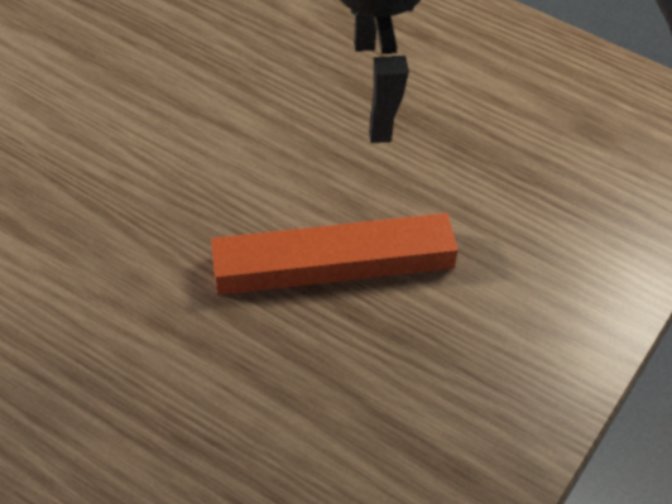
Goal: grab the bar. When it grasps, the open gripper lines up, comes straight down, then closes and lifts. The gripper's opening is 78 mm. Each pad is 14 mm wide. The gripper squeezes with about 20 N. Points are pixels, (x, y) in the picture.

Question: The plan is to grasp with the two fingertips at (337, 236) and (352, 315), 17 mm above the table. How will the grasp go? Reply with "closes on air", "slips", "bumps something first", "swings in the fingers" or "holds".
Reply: bumps something first
